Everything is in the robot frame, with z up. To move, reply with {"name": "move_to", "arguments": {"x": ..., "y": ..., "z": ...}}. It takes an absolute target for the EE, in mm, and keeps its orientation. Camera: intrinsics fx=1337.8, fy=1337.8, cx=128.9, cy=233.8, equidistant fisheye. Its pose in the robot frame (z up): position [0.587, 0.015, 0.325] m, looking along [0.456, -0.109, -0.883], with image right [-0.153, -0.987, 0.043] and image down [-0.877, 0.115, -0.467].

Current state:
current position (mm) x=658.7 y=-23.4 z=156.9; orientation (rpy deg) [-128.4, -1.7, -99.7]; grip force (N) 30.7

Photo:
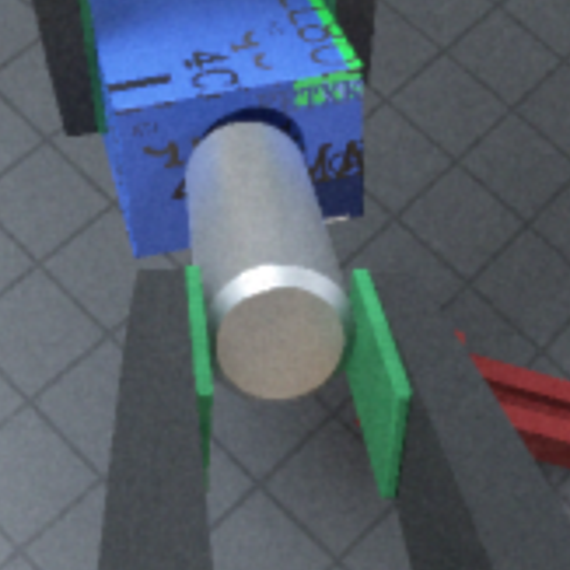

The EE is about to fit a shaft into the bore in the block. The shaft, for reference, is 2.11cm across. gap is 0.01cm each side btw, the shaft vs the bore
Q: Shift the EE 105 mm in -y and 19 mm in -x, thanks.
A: {"name": "move_to", "arguments": {"x": 639.7, "y": -128.4, "z": 156.9}}

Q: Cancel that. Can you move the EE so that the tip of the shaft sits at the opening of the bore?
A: {"name": "move_to", "arguments": {"x": 668.6, "y": -27.5, "z": 146.3}}
